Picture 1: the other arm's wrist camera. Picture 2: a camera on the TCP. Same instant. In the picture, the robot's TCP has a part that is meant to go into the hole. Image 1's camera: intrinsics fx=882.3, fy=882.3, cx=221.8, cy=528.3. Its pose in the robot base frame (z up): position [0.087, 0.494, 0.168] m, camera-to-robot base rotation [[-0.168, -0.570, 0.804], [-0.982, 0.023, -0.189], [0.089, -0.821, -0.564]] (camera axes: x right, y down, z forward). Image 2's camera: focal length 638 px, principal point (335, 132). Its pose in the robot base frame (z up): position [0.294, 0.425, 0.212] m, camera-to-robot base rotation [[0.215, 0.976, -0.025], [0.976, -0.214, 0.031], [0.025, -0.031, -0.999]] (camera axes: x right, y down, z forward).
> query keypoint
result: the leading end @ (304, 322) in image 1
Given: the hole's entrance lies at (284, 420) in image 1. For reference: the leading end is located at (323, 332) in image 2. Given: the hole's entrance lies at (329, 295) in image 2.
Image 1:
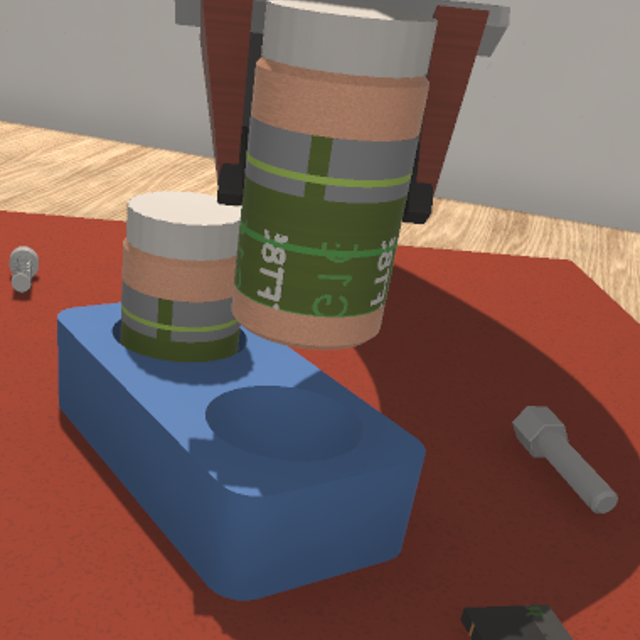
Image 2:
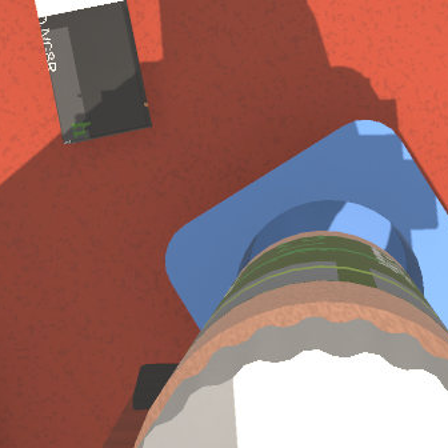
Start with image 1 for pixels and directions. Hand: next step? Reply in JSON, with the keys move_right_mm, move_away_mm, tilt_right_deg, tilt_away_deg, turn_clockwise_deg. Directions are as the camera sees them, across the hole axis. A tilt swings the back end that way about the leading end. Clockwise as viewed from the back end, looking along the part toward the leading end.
{"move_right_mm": -1.8, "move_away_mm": -0.9, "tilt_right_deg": 0, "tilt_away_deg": 0, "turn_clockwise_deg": 0}
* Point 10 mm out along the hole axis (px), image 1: (288, 392)
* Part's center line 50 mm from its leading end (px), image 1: (331, 146)
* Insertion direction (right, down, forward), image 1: [-0.09, 0.82, 0.56]
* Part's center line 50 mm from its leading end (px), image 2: (324, 432)
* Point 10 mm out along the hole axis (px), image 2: (330, 303)
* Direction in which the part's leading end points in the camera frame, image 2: [-0.02, 0.03, 1.00]
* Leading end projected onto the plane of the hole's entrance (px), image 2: (322, 297)
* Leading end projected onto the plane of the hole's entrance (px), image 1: (290, 420)
